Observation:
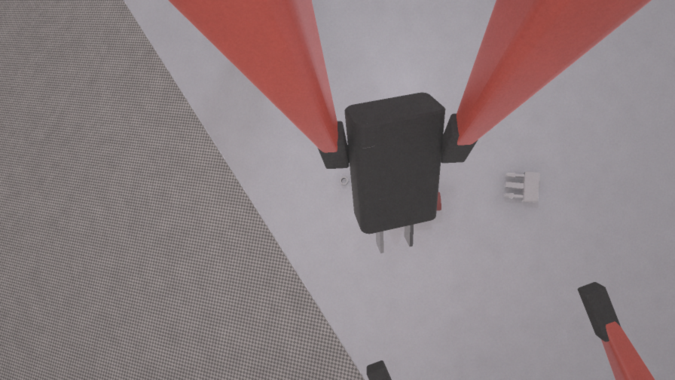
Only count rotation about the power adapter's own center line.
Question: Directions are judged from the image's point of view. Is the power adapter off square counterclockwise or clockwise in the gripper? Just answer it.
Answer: counterclockwise
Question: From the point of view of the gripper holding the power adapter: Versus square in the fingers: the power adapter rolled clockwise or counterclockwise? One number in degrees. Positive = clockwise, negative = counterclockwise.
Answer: -15.0
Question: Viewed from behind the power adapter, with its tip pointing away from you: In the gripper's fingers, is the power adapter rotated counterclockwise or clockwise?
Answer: counterclockwise
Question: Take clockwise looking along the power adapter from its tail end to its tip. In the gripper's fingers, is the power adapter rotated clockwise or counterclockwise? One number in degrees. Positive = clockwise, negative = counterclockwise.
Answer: -15.0
